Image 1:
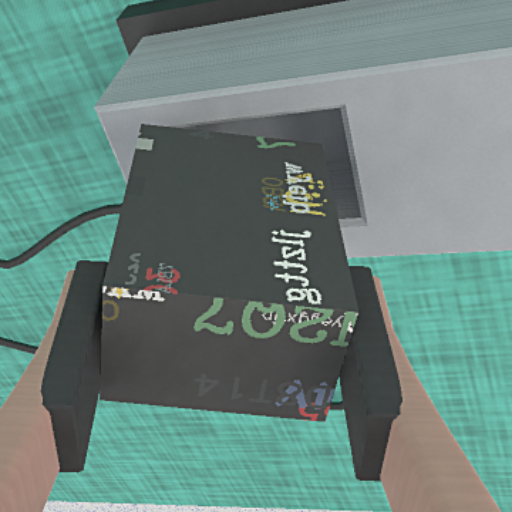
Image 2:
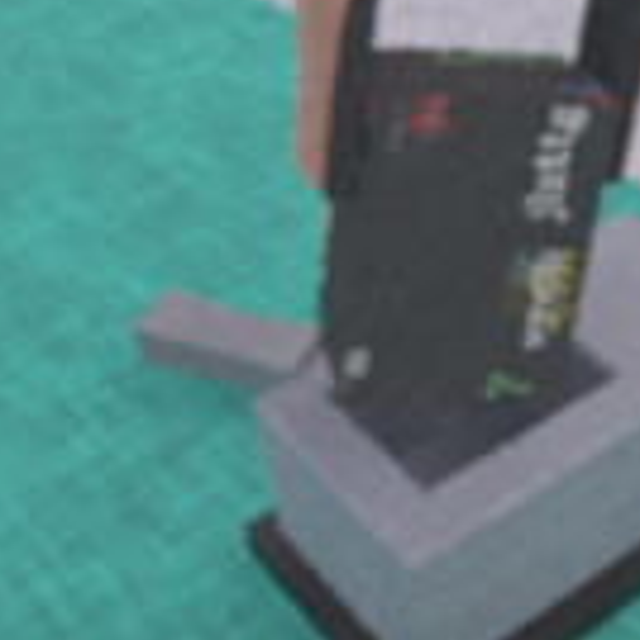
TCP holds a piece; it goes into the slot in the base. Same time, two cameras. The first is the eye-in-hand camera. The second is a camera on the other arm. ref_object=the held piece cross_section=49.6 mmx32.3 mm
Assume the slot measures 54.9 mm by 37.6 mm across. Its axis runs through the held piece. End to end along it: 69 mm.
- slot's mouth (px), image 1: (256, 177)
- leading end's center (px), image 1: (224, 184)
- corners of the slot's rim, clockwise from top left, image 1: (152, 134), (339, 111), (360, 221), (189, 232)
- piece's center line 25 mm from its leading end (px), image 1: (223, 234)
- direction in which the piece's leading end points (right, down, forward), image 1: [0.03, -0.57, 0.82]
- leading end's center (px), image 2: (435, 362)
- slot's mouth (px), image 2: (472, 383)
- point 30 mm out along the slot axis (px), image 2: (468, 282)
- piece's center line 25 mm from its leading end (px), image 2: (448, 265)
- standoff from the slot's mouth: 7.9 mm
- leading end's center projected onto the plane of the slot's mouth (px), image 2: (437, 386)
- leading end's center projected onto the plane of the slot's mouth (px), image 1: (230, 168)
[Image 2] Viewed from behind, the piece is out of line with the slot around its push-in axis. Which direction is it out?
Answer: Clockwise
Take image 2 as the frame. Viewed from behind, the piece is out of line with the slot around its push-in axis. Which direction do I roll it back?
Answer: Counterclockwise
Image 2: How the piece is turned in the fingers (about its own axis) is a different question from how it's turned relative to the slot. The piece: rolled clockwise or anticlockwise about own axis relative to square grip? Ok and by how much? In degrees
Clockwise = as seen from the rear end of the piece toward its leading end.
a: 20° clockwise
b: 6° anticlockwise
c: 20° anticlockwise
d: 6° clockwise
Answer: d
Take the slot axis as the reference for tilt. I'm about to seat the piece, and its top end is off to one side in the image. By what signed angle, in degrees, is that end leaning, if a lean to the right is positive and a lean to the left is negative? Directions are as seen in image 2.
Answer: 9°
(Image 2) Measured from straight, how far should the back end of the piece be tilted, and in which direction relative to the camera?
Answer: 10°, toward the camera
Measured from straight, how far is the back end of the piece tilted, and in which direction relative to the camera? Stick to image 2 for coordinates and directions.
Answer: 10°, away from the camera
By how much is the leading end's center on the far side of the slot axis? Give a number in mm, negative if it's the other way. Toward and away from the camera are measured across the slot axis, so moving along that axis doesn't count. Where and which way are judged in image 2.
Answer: -0.6
